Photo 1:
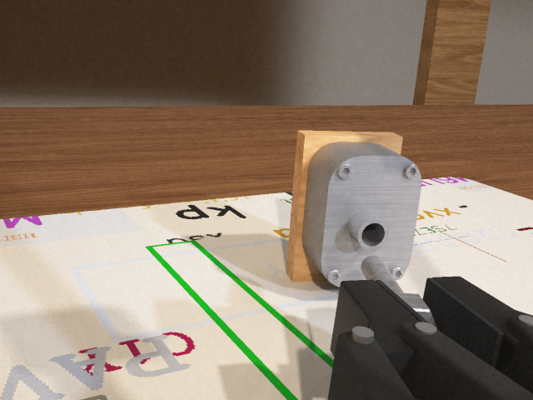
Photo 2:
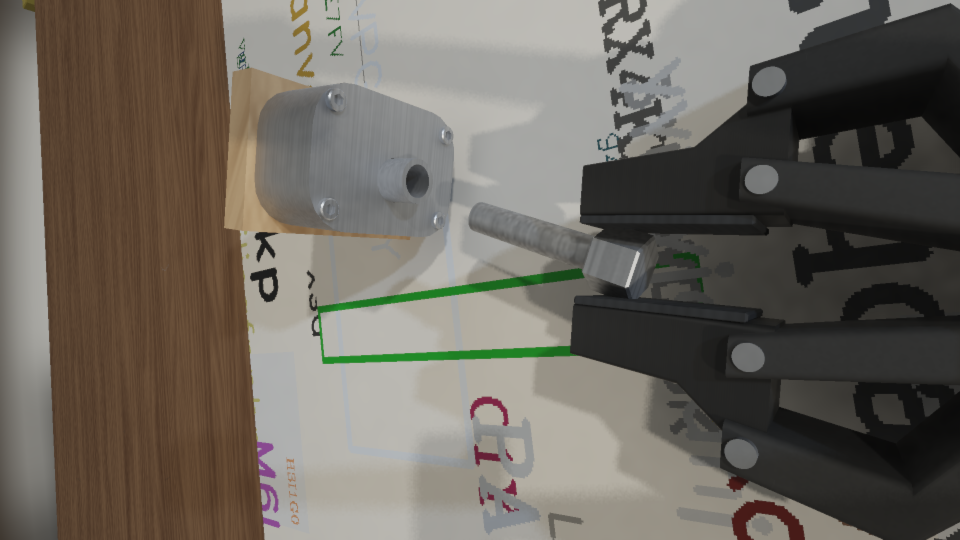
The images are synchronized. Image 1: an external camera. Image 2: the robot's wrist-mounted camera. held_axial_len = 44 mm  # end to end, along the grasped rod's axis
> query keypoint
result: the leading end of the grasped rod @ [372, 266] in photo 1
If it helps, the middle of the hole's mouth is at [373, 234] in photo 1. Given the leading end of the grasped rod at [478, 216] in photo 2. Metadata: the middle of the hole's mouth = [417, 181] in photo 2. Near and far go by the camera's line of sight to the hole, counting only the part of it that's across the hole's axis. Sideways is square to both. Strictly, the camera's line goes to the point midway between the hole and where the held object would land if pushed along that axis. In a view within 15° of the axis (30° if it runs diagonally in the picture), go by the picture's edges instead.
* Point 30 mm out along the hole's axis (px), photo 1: [412, 268]
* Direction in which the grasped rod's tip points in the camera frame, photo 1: [-0.08, -0.28, 0.96]
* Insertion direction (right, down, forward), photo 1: [-0.26, -0.30, 0.92]
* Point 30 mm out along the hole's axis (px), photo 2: [511, 184]
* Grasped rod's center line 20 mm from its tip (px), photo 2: [543, 238]
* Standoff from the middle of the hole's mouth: 18 mm
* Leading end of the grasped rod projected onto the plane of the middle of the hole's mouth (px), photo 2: [425, 212]
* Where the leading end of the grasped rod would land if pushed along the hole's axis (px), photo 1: [351, 246]
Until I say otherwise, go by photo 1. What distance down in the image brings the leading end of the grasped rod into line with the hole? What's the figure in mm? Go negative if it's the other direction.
-8
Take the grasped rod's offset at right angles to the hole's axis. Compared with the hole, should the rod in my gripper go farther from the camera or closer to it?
It should go farther from the camera.
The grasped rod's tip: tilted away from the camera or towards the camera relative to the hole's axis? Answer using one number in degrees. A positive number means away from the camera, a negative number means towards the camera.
9
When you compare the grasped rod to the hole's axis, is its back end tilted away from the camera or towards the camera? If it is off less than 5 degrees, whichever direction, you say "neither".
Towards
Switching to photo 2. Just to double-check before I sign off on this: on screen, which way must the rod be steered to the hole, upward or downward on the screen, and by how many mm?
Upward, 8 mm
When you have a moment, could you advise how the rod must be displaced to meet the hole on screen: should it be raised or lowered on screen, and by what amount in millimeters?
Raised, 8 mm
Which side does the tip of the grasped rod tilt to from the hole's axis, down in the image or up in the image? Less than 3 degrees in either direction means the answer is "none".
Up
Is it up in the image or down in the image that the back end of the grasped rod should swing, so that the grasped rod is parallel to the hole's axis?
Up
